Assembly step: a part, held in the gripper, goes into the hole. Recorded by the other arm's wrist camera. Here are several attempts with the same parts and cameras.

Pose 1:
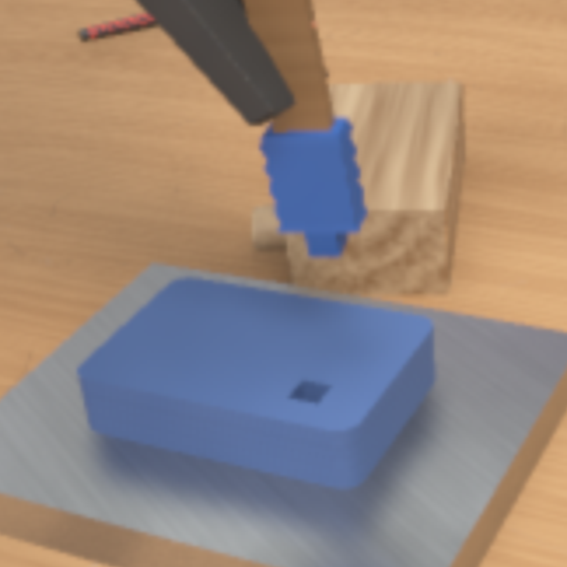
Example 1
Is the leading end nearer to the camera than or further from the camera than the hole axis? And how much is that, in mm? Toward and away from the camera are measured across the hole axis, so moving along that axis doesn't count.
further, 9 mm

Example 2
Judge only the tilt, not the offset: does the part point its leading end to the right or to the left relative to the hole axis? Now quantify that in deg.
right, 5.5 degrees

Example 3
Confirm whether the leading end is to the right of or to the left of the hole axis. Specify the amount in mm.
right, 5 mm

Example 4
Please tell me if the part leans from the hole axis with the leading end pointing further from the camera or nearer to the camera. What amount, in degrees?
further, 4.0 degrees

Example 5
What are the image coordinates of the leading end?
(329, 249)

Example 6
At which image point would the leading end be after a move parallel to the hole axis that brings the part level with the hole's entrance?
(338, 354)

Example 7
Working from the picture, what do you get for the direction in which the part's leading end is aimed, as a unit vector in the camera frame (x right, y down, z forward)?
[0.16, 0.76, 0.63]

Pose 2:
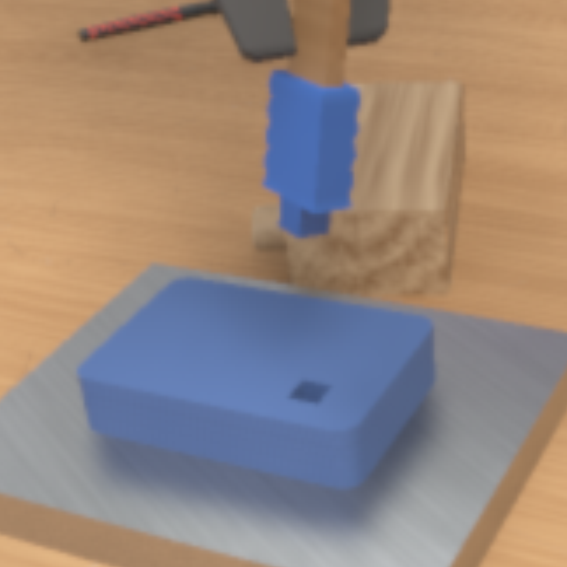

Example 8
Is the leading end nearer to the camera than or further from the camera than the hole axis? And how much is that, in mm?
nearer, 8 mm

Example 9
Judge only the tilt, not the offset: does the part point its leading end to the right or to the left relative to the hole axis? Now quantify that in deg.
left, 9.3 degrees

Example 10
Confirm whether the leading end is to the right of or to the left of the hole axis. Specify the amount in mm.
right, 1 mm

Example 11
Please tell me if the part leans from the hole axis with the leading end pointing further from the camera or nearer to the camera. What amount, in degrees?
nearer, 5.7 degrees

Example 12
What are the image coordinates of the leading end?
(303, 230)

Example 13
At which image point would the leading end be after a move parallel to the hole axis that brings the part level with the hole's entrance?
(323, 423)

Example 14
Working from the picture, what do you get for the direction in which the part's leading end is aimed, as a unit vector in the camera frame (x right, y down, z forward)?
[-0.08, 0.87, 0.48]

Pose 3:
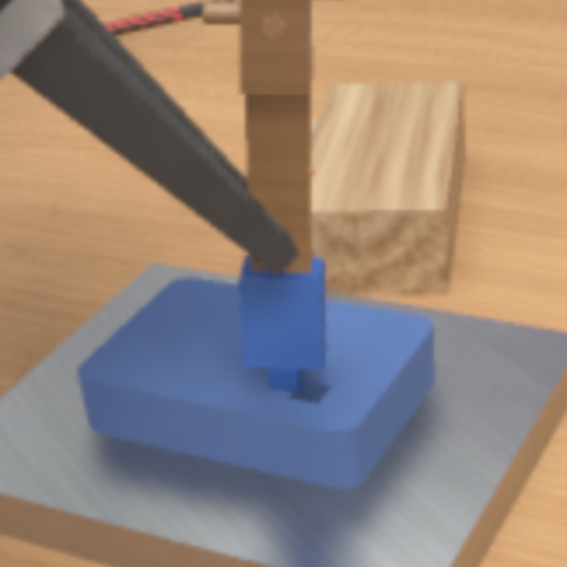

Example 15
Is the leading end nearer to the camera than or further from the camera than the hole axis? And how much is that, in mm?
further, 3 mm

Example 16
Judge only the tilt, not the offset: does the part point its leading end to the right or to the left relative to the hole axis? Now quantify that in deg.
left, 4.0 degrees

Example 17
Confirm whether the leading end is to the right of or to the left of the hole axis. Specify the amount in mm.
left, 3 mm

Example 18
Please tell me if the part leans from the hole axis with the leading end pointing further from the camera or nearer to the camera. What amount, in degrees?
further, 5.3 degrees

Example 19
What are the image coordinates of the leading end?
(285, 381)

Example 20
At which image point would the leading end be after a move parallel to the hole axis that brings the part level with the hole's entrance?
(285, 384)

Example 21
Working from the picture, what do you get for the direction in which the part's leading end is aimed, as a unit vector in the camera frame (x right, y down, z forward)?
[0.00, 0.76, 0.64]

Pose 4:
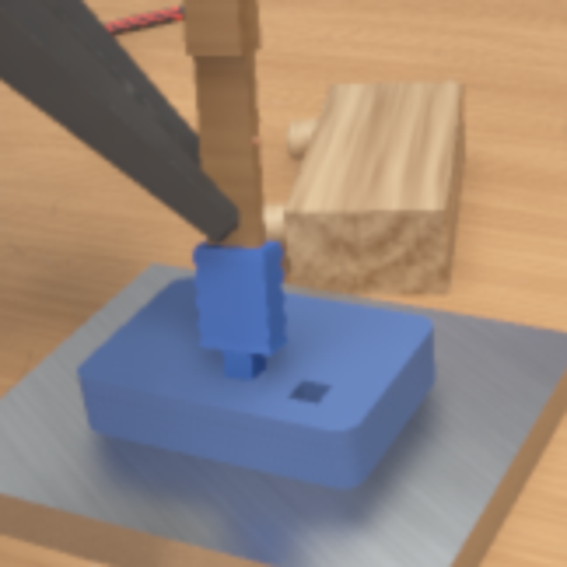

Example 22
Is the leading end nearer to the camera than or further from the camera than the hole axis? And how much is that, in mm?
further, 6 mm

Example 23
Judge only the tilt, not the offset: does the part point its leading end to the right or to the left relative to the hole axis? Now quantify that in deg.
left, 3.0 degrees

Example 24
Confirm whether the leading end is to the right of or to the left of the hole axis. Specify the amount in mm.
left, 9 mm

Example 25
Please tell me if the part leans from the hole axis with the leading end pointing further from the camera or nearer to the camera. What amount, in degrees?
nearer, 10.0 degrees

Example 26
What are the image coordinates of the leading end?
(246, 373)

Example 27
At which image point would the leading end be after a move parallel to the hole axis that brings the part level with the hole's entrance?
(246, 376)

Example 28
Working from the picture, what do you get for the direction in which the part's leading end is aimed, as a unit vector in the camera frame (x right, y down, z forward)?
[0.04, 0.91, 0.42]

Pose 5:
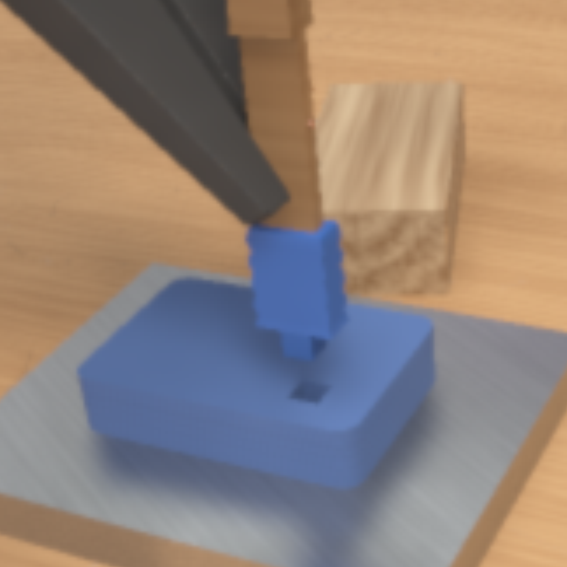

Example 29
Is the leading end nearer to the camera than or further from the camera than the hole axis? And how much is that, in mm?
0 mm

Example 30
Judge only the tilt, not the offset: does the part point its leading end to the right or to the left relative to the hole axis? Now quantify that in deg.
0.0 degrees

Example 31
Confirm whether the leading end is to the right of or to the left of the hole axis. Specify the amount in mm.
0 mm

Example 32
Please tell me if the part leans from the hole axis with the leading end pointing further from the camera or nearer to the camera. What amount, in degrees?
0.0 degrees

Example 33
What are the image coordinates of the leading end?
(305, 350)

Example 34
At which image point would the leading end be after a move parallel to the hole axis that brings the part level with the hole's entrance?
(310, 391)

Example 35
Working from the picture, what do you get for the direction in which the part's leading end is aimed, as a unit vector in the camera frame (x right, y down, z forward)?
[0.07, 0.81, 0.58]

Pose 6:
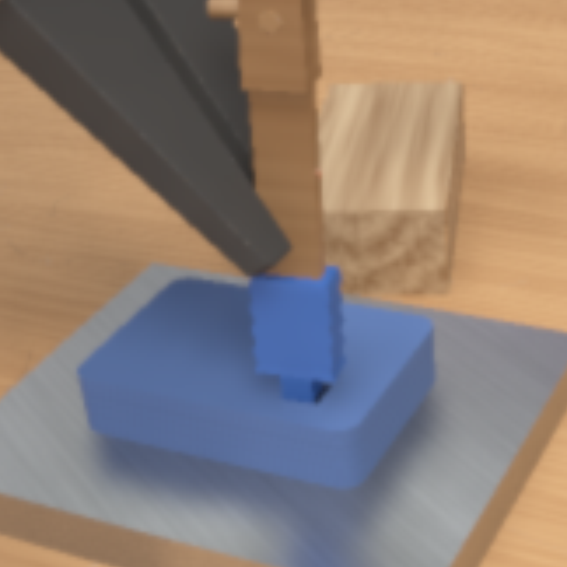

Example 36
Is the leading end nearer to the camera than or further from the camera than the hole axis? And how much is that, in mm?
nearer, 1 mm

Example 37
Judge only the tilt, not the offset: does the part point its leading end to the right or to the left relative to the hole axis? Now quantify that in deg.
left, 2.0 degrees

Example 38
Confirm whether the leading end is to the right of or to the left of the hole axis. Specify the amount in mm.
left, 1 mm

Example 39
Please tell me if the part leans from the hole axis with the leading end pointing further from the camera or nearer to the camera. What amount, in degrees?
further, 0.9 degrees

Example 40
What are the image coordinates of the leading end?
(302, 393)

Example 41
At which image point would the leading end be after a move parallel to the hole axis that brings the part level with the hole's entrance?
(302, 394)

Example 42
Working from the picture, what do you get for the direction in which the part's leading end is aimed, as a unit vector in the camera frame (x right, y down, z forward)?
[0.04, 0.81, 0.59]

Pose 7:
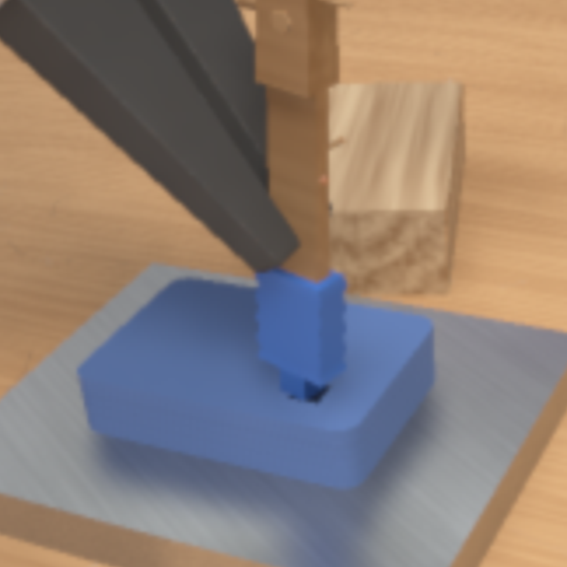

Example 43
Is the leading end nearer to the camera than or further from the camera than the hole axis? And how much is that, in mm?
0 mm

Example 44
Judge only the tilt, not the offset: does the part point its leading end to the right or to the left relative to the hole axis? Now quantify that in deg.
left, 4.3 degrees

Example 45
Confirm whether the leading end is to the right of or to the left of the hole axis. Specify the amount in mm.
left, 1 mm

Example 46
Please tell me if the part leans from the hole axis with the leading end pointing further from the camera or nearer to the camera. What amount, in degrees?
further, 2.6 degrees

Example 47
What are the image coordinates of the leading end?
(302, 389)

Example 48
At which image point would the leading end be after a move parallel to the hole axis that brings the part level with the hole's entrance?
(302, 391)

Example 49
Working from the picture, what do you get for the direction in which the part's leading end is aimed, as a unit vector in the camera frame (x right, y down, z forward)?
[0.00, 0.79, 0.61]

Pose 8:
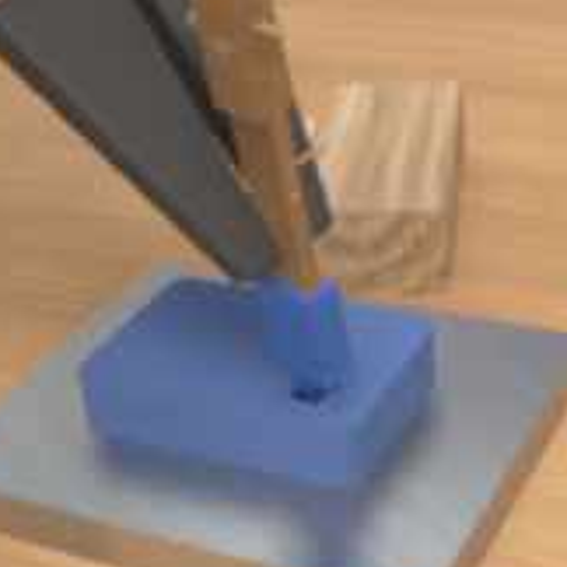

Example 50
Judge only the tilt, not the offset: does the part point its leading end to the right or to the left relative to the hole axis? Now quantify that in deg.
right, 5.2 degrees

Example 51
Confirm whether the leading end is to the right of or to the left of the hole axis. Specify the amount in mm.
right, 1 mm

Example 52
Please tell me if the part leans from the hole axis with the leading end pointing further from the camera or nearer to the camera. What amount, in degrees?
further, 8.6 degrees

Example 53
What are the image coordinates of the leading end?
(319, 387)

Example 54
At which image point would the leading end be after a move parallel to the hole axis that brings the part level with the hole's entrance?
(319, 391)

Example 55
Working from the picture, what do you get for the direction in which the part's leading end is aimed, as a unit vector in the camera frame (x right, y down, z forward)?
[0.15, 0.71, 0.69]
